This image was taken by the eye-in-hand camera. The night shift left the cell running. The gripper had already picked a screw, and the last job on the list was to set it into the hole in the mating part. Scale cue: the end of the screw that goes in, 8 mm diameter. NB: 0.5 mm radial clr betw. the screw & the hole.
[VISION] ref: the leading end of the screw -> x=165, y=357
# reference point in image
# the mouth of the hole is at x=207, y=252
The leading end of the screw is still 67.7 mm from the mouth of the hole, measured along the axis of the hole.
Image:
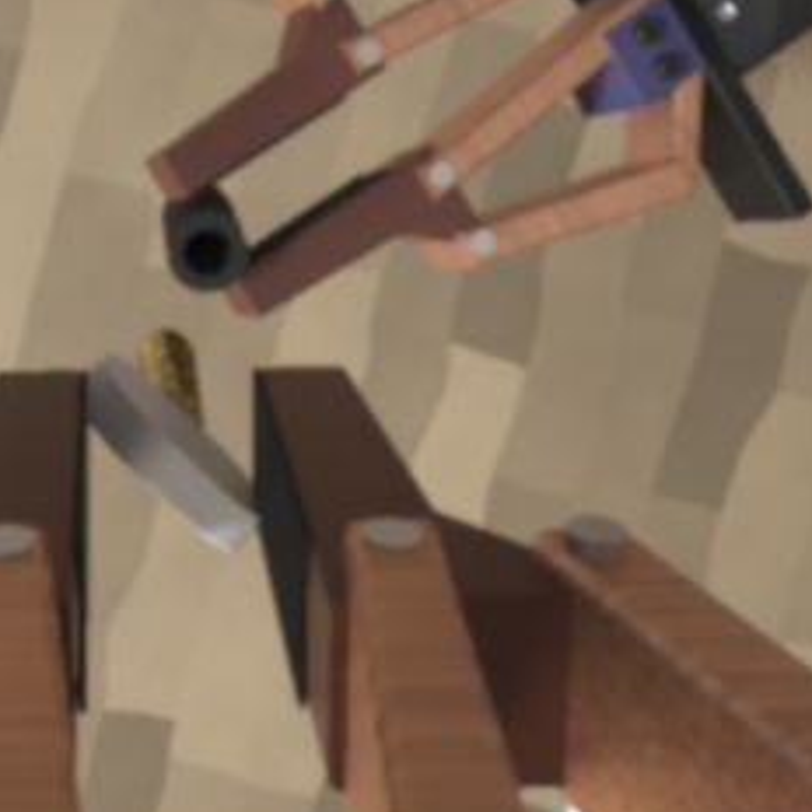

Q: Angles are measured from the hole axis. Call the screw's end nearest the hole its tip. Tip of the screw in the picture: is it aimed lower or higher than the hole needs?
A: lower
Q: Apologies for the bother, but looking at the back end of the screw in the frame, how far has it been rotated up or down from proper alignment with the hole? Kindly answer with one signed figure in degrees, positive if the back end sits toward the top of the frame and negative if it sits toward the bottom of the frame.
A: +3°
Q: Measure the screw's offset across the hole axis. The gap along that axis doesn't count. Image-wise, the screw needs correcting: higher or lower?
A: Lower
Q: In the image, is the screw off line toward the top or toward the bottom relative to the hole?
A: Toward the top
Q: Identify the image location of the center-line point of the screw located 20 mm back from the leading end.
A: x=168, y=398
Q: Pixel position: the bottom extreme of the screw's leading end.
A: x=165, y=385
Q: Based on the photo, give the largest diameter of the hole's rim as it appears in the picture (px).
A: 50
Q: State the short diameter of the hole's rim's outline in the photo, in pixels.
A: 48
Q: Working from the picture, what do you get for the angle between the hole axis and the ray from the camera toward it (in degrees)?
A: 14
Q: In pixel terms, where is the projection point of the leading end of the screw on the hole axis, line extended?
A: x=238, y=371
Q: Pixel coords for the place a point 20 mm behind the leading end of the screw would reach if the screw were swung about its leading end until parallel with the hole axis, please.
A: x=171, y=408
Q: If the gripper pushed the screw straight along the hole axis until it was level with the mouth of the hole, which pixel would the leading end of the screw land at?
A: x=153, y=242
